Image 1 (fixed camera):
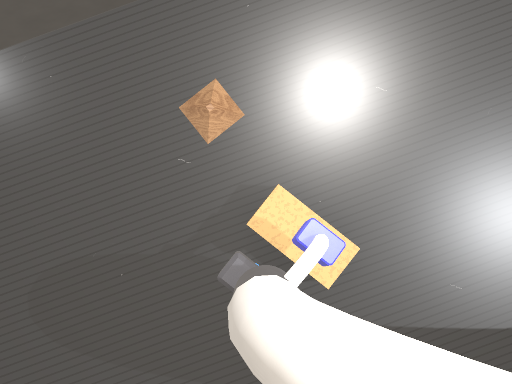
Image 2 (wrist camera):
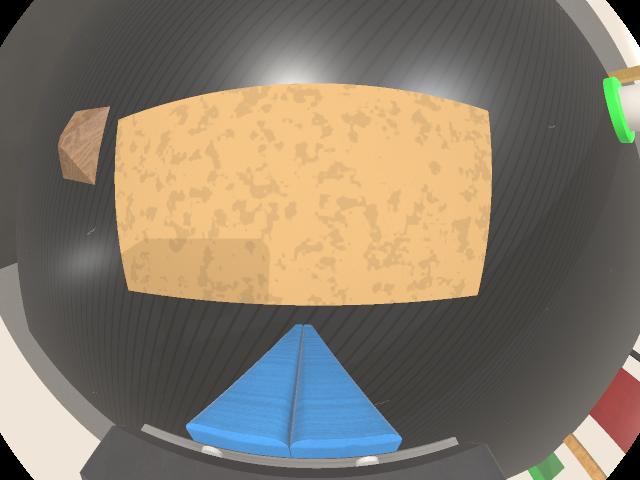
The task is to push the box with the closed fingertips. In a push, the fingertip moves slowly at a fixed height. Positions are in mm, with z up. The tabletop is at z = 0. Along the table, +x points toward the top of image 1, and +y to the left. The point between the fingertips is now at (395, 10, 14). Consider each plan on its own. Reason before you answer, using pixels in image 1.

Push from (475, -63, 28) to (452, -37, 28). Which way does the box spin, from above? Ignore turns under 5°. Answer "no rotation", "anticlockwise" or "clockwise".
Center of mass: (300, 234)
Path: (330, 207) to (306, 229)
The line of the push goes through the center of mass.
That leaves almost no lever to turn it.
Answer: no rotation

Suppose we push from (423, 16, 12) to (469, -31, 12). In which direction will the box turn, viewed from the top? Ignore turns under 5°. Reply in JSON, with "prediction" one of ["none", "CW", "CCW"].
Center of mass: (300, 234)
Path: (258, 254) to (299, 213)
Looking along the push, its line passes 16 mm left of the center of mass.
Pushing on the left turns it clockwise.
Answer: {"prediction": "CW"}
